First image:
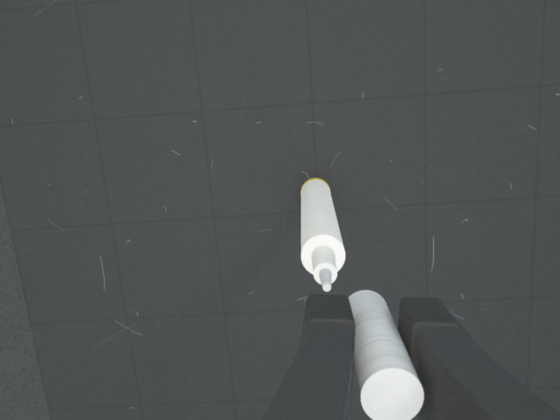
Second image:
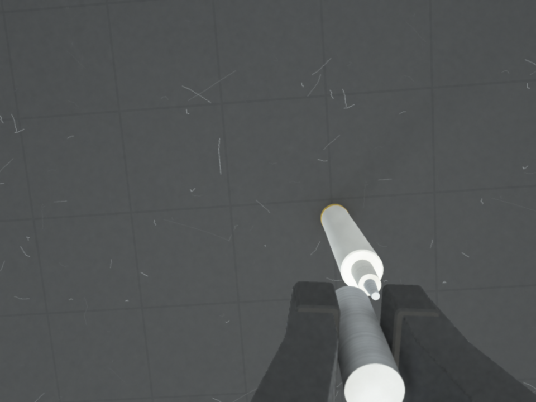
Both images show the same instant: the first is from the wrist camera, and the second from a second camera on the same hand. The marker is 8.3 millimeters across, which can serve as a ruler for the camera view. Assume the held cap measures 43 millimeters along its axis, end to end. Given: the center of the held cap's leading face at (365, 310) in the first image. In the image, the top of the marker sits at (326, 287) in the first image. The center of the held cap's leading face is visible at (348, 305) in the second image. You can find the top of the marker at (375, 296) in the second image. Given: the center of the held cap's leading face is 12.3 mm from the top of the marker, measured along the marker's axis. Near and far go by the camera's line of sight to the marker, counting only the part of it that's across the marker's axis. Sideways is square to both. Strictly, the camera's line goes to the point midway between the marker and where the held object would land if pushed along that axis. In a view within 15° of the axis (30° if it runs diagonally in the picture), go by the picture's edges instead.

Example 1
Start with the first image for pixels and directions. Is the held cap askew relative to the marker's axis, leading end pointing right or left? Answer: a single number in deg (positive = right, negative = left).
-1

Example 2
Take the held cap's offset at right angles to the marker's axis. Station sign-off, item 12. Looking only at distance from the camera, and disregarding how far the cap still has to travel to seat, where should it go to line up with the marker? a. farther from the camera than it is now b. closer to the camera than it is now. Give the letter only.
b

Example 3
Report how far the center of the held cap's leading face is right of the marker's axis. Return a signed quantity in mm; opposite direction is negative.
9.4

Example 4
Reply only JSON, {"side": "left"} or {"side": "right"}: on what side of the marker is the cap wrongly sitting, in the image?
{"side": "right"}

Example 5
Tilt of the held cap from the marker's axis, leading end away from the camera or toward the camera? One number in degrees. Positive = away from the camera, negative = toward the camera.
3

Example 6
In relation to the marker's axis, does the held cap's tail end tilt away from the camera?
No
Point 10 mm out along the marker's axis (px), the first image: (328, 301)
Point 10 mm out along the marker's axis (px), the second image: (381, 307)
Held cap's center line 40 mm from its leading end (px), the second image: (372, 383)
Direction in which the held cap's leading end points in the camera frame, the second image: [0.04, -0.20, 0.98]
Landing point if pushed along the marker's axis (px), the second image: (343, 291)
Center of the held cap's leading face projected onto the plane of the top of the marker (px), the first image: (360, 292)
